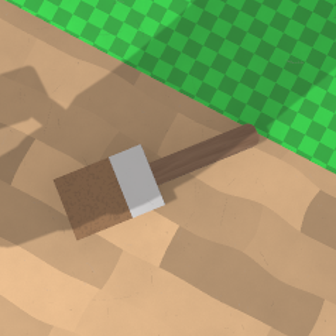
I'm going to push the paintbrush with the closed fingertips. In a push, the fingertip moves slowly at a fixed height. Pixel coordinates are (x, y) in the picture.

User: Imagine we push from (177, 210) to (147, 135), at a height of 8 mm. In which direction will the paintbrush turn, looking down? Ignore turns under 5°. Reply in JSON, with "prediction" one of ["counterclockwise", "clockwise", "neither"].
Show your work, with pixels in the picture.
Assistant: In the picture, it goes mostly up.
The center of mass is at (143, 178).
The push's line passes right of the center of mass.
Pushing up, right of the center of mass, turns it counterclockwise.
Answer: {"prediction": "counterclockwise"}
